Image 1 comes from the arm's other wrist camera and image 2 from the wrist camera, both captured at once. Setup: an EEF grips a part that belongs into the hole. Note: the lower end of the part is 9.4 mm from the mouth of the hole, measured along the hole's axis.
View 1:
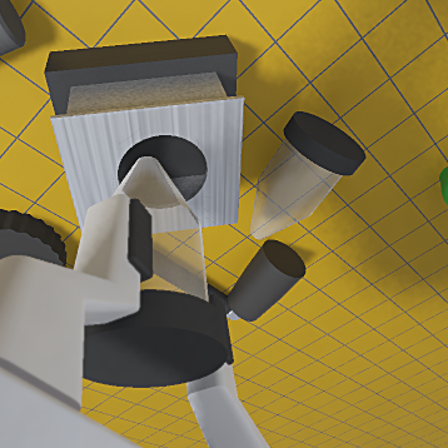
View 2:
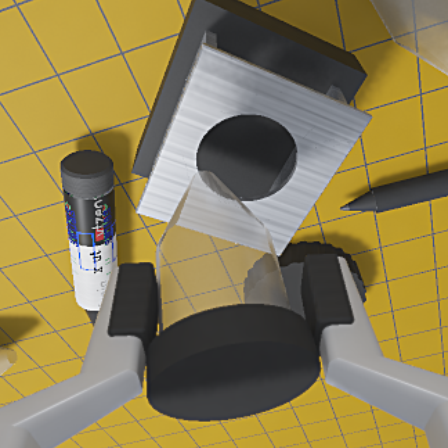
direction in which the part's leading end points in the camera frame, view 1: [-0.04, -0.76, 0.65]
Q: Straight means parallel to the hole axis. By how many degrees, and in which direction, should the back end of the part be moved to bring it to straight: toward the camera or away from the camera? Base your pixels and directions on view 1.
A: 9.1°, toward the camera
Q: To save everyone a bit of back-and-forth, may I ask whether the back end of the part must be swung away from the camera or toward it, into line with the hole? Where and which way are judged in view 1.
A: Toward
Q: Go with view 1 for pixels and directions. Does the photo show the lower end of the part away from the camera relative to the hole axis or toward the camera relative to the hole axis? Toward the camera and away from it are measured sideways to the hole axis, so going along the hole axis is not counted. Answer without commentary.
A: toward
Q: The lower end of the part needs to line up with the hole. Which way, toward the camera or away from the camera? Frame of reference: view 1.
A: away
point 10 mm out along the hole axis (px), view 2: (249, 181)
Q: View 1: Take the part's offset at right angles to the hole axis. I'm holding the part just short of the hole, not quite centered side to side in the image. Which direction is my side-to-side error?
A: Leftward.
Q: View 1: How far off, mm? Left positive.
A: 4.0 mm
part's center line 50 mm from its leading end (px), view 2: (233, 368)
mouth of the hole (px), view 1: (163, 174)
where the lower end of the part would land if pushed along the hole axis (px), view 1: (145, 146)
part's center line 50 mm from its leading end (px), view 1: (146, 345)
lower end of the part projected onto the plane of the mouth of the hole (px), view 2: (204, 160)
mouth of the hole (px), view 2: (247, 160)
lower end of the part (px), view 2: (203, 180)
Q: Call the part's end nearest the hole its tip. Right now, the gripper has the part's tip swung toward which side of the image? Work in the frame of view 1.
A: Right
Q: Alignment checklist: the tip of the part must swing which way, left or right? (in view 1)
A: left
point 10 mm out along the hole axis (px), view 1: (166, 194)
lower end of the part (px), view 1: (147, 164)
